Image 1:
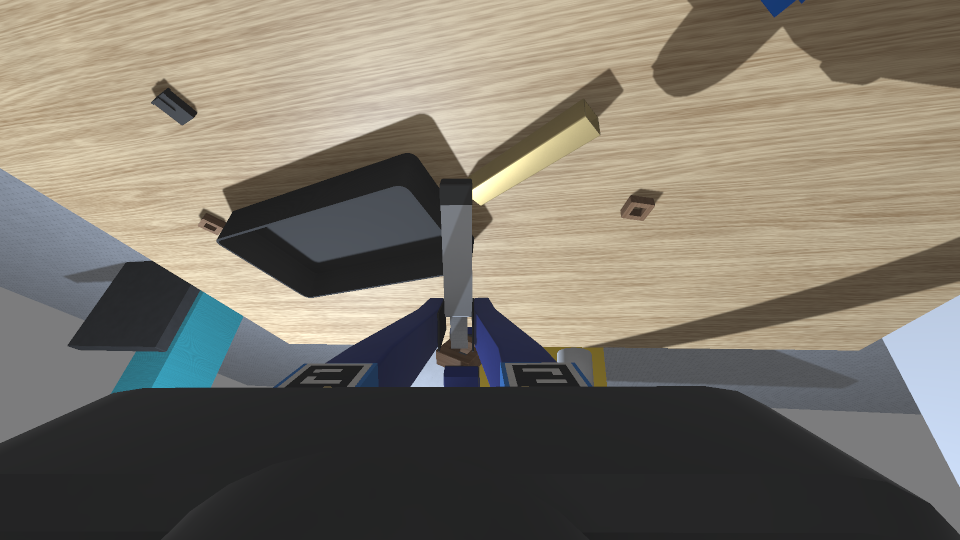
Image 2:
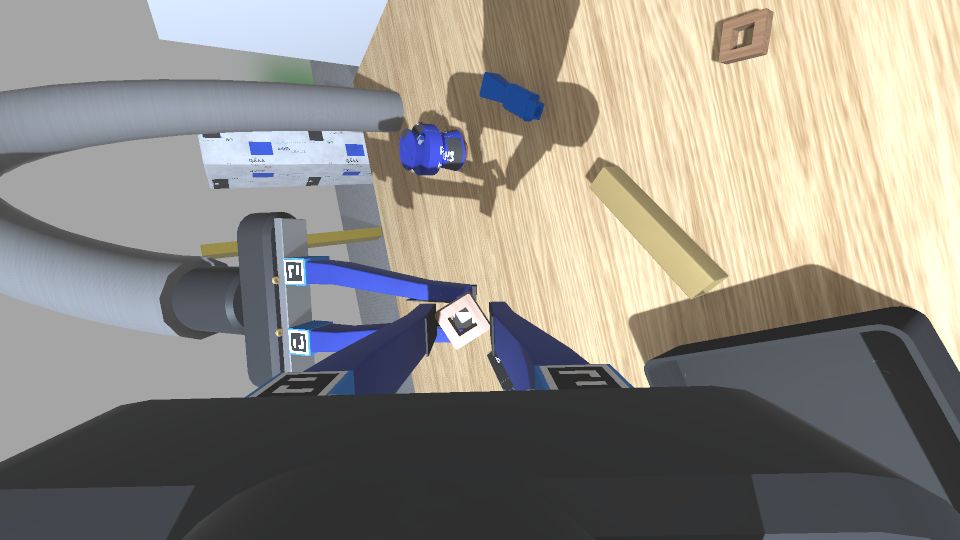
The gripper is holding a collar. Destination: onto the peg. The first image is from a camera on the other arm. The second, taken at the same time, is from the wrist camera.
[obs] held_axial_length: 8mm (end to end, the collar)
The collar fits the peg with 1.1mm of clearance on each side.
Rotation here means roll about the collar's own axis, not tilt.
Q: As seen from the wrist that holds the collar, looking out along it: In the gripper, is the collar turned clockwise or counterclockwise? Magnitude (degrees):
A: 30.7 deg counterclockwise
